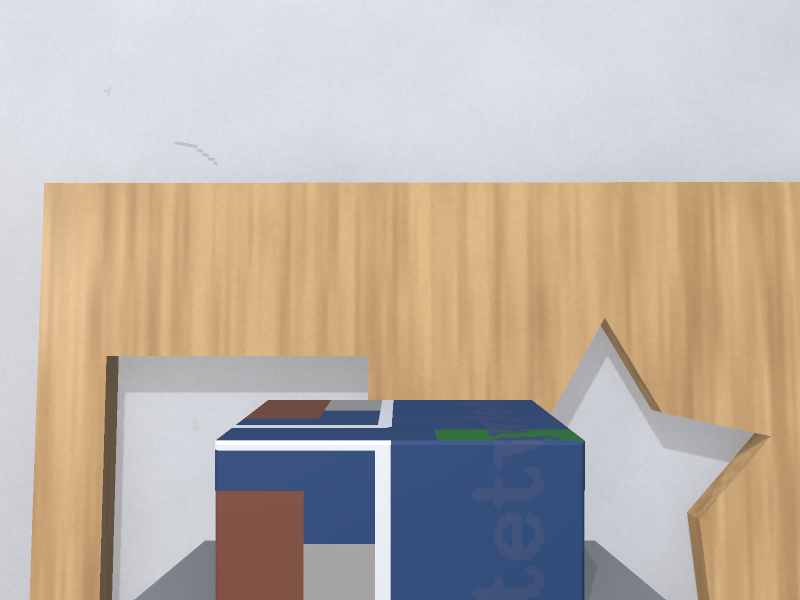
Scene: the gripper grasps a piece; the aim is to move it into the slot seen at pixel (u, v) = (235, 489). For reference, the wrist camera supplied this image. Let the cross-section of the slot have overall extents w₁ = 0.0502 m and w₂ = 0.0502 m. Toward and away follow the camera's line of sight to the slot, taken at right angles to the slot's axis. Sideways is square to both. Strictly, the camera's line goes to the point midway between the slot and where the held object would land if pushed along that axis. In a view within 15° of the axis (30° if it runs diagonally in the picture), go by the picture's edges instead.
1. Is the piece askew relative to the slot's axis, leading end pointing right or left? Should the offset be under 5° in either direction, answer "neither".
neither

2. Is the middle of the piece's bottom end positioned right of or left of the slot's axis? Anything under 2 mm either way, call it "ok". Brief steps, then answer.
Leading end at (400, 531), slot at (235, 489)
Gap along the axis ≈ 12.4 mm
Pushed straight in, it lands at (400, 510)
Its miss has a component of 155.9 px right
Scale that way ≈ 5.31 px/mm
Offset = 155.9 / 5.31 = 29.4 mm
So: Right

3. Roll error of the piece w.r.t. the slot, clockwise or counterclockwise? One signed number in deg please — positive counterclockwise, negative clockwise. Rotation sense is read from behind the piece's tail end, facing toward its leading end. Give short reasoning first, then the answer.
Across its leading end, its midline runs from (268, 531) to (531, 531)
Matched to the slot, that would run from (268, 531) to (531, 531)
So it's rolled about 0°
So: 0

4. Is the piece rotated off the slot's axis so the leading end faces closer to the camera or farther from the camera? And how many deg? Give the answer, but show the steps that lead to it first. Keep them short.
If it were straight, the piece would be seen about 17° from end-on
It's seen about 20° from end-on
Its tail end leans 20 - 17 = 3° farther from the camera, so its leading end points closer to the camera
So: Closer, 3°

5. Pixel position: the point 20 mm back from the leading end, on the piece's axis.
(400, 586)

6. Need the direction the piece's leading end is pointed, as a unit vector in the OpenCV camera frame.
[0.00, 0.00, 1.00]

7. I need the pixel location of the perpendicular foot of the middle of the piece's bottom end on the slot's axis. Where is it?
(215, 507)

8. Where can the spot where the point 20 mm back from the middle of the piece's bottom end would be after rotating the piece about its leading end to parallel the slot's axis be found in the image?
(398, 576)
